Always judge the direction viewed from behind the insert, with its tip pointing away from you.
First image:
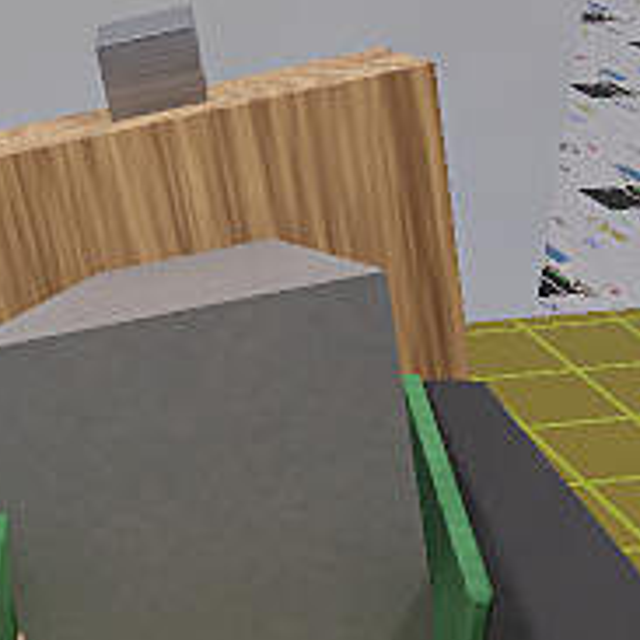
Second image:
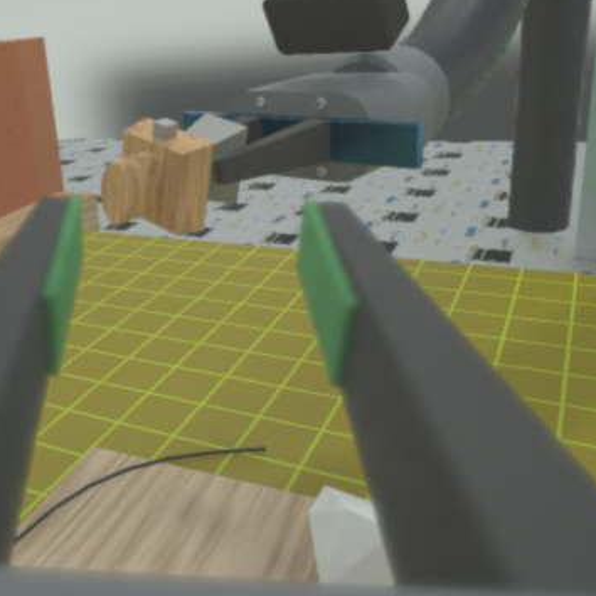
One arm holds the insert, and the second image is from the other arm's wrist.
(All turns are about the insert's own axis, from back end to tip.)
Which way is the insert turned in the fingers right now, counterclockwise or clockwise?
counterclockwise
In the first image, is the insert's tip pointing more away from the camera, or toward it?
away
